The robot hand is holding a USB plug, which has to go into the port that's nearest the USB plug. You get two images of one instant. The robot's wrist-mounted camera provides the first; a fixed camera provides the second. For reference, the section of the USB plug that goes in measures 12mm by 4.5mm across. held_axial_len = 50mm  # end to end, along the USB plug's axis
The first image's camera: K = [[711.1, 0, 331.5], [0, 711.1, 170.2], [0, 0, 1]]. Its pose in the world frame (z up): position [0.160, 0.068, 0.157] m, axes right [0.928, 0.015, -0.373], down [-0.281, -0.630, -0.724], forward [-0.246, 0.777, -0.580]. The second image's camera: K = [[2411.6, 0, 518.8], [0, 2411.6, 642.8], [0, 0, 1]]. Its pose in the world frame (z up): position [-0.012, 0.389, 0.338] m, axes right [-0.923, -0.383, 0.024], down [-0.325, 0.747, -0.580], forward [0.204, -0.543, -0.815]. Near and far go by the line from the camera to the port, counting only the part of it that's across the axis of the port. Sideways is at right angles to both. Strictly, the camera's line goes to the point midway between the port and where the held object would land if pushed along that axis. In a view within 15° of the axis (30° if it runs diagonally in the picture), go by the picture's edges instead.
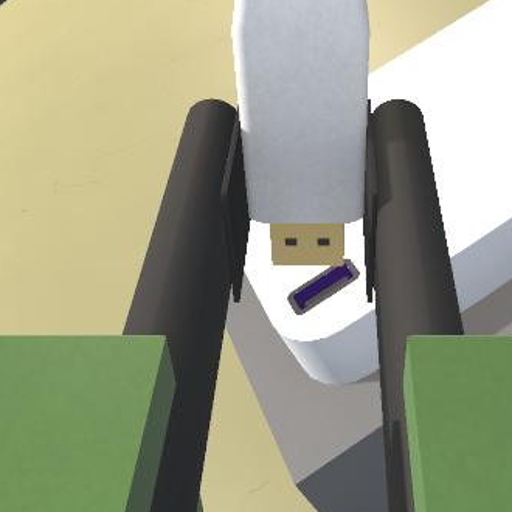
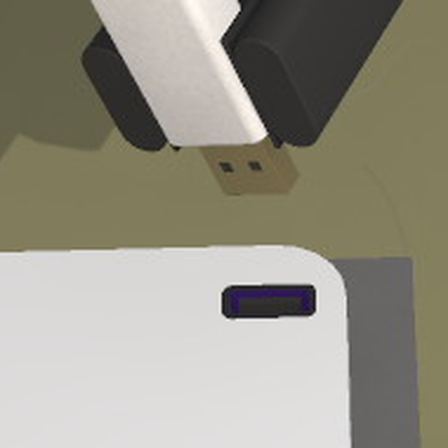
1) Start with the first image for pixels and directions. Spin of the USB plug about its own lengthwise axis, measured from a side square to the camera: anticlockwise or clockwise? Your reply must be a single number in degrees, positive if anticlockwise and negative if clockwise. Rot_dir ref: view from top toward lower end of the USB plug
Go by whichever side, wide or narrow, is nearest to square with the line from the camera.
-2.6
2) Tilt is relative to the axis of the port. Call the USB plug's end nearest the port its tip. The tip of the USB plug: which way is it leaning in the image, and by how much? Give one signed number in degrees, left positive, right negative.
20.6°
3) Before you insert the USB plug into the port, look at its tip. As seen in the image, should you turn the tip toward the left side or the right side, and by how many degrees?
The right side, 20.6 degrees
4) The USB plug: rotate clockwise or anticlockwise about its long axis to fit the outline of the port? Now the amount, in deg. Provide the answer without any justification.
Anticlockwise, 24.8°
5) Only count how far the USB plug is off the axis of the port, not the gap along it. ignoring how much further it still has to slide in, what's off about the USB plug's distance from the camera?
it's too close
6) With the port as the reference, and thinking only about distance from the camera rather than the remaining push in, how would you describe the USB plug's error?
Closer to the camera than the target
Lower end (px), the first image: (308, 257)
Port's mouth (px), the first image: (323, 286)
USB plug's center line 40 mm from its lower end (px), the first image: (302, 44)
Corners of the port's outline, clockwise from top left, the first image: (292, 296), (344, 262), (354, 275), (300, 310)
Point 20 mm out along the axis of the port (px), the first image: (280, 214)
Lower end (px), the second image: (262, 186)
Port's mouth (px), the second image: (269, 301)
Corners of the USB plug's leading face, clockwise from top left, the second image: (236, 177), (301, 175), (288, 195), (224, 196)
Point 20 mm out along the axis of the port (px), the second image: (260, 207)
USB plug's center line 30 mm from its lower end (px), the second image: (177, 25)
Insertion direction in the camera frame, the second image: [-0.02, 0.58, 0.81]
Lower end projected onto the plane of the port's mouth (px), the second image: (268, 259)
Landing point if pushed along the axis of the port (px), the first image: (342, 314)
